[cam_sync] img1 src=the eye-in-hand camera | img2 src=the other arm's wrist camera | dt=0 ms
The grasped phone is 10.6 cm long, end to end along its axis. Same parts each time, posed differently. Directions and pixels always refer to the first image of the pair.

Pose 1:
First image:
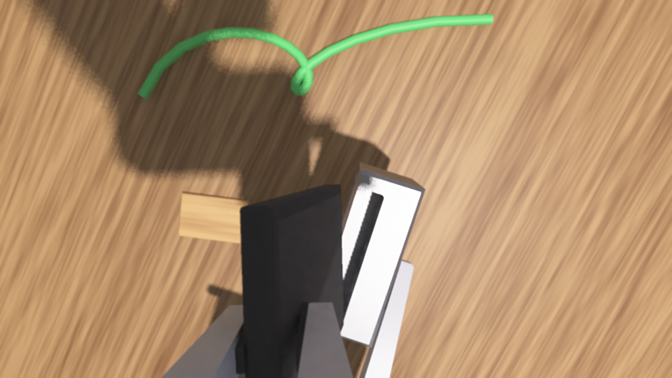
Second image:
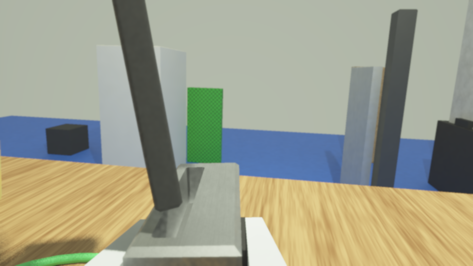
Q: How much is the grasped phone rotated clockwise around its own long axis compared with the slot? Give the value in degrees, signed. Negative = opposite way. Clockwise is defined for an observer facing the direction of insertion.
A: -19
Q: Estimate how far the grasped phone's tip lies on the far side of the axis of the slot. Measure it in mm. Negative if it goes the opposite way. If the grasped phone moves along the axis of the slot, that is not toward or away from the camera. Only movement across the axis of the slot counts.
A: -2.1
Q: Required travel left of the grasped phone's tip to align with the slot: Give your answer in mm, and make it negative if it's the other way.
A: -9.5
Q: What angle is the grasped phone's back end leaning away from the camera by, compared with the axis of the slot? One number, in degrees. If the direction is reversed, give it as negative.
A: -2
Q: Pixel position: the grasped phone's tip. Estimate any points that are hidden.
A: (334, 255)
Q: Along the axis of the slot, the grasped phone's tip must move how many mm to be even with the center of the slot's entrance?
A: 5.1 mm

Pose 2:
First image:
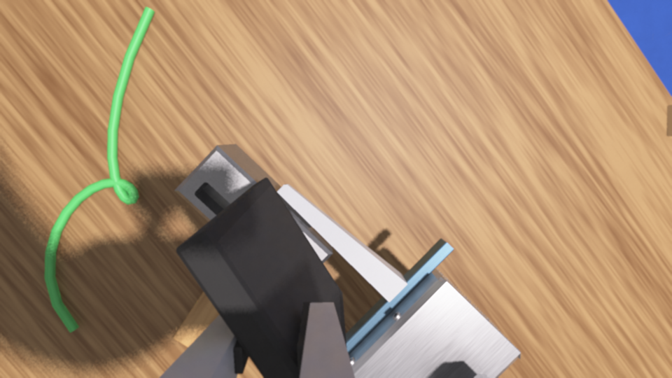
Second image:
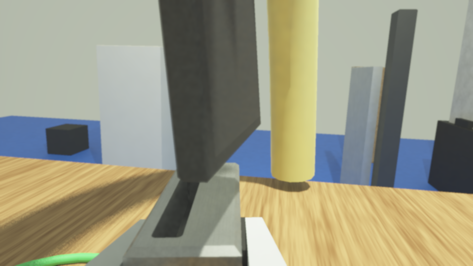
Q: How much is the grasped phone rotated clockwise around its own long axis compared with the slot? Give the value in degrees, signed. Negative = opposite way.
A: 14
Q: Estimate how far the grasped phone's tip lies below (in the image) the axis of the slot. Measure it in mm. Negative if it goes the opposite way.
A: -0.8
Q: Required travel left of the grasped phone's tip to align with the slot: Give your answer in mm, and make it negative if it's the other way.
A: 27.4
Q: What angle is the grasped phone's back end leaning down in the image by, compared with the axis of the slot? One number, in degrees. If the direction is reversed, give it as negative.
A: 2
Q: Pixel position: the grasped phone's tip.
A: (298, 240)
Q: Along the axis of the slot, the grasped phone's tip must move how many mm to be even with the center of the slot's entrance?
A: 23.3 mm

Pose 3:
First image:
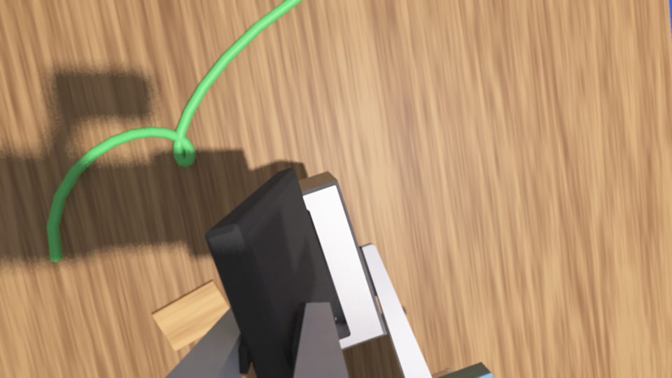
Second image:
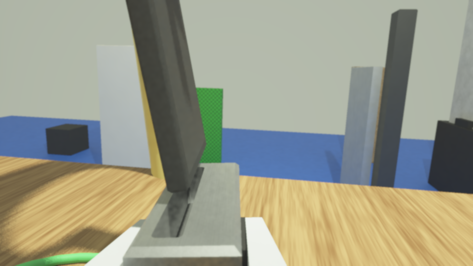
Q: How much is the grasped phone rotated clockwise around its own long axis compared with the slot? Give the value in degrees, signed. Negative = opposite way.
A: 0
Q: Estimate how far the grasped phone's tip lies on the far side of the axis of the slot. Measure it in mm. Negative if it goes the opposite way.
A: -22.1
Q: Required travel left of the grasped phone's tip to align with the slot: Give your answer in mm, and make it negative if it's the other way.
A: -2.7
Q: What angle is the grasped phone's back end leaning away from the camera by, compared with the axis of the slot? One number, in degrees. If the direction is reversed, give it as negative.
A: 1
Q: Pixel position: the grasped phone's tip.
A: (307, 236)
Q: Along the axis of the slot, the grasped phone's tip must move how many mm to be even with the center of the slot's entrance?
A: 4.6 mm

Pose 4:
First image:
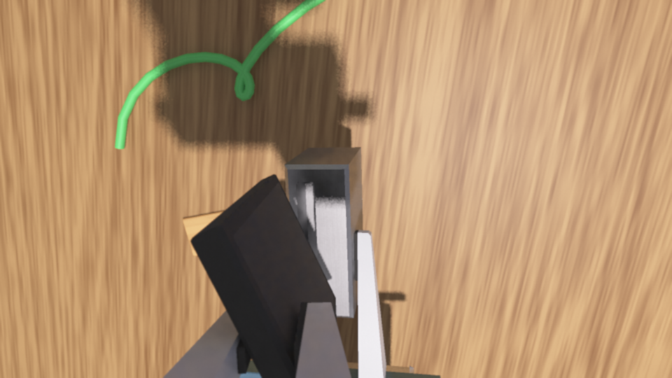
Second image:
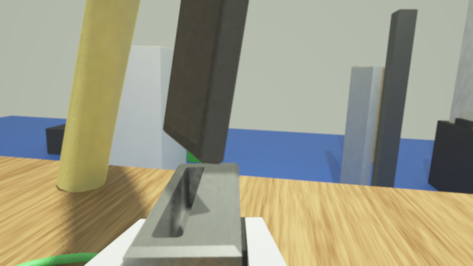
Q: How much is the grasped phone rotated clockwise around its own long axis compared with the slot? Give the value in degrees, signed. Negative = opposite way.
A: -23
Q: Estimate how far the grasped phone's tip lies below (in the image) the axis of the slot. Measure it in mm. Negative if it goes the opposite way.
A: -9.7
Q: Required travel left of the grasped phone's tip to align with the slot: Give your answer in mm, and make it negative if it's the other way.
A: -0.5
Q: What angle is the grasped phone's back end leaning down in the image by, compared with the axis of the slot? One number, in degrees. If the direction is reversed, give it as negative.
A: -6
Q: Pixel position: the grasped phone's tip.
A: (298, 240)
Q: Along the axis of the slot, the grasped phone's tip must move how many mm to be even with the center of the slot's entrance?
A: 17.3 mm

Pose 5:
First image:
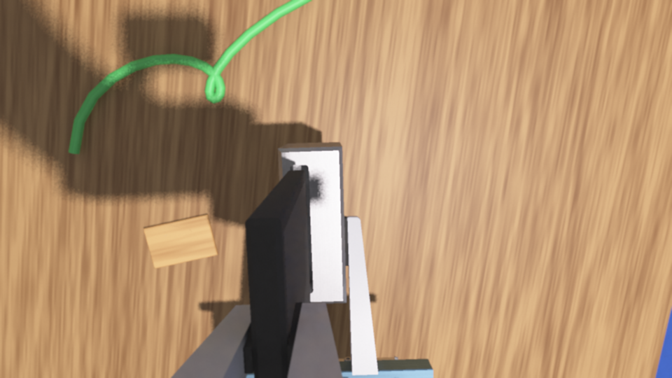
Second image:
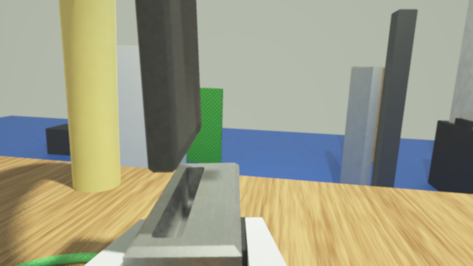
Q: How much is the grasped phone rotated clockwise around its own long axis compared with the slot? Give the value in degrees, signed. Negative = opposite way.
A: 0
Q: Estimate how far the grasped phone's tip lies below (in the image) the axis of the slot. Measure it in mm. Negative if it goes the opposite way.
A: 0.0
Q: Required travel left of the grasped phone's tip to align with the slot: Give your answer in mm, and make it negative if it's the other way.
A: 0.0
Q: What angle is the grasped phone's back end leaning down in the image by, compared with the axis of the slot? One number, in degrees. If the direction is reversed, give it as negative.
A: 0
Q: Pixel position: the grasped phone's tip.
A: (299, 240)
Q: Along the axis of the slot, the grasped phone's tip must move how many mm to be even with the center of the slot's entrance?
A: 19.2 mm
